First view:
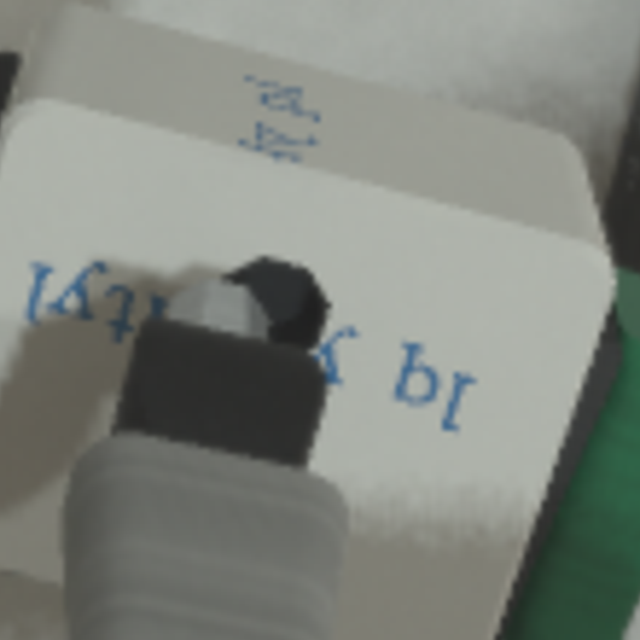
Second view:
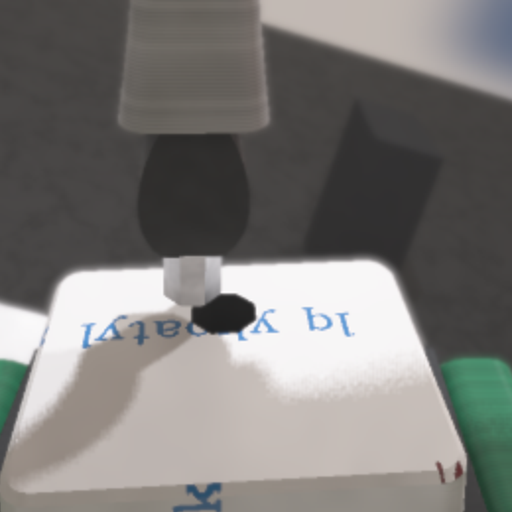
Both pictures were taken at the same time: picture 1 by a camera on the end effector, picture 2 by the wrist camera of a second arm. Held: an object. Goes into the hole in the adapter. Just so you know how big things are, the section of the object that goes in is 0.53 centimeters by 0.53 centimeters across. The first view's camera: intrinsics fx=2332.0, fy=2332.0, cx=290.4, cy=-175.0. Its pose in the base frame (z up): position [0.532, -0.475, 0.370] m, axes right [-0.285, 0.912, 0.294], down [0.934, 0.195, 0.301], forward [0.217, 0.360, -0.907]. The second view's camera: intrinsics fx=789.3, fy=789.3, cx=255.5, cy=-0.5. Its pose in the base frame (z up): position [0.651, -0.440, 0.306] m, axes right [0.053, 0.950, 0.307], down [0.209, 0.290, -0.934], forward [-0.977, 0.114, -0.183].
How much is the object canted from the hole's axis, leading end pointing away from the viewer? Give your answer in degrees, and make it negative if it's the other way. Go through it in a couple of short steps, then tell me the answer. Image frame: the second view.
If it were straight, the object would be seen about 56° from end-on
It's seen about 54° from end-on
Its rear end leans 56 - 54 = 2° toward the viewer, so its leading end points away from the viewer
Final answer: 2
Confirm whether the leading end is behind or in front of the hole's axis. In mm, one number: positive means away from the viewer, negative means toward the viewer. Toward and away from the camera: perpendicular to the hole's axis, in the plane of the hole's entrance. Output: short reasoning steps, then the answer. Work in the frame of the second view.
The second view: leading end at (192, 288), hole at (223, 312)
The first view: leading end at (215, 323), hole at (270, 311)
Let g be the gap along the axis, d the offset away from the second view's camera, and s the offset to the right in the second view
s ≈ -2.9 mm
In the second view it looks 2.2 mm out along the axis: 0.81 g + 0.58 d + 0.01 s = 2.2
In the first view it looks 0.8 mm out along the axis: 0.45 g - 0.87 d + 0.21 s = 0.8
Solving: g = 2.9 mm, d = -0.1 mm
Final answer: -0.1
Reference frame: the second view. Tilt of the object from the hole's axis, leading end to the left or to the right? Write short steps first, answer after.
Leading end at (192, 288)
20 mm back along its center line: (194, 89)
If it were straight, that would be at (187, 85)
The difference has a component of 7.1 px to the right
At about 11.59 px/mm, that's 7.1 / 11.59 = 0.6 mm
Its rear end leans asin(0.6 / 20) = 2° that way, so its leading end points to the left
Final answer: Left
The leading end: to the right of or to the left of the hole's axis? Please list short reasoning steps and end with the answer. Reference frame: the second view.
Leading end at (192, 288), hole at (223, 312)
Gap along the axis ≈ 2.8 mm
Pushed straight in, it lands at (192, 314)
Its miss has a component of 31.3 px to the left
Scale that way ≈ 10.64 px/mm
Offset = 31.3 / 10.64 = 2.9 mm
Final answer: Left
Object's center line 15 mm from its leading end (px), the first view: (207, 487)
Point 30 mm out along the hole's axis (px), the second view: (220, 4)
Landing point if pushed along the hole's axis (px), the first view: (217, 299)
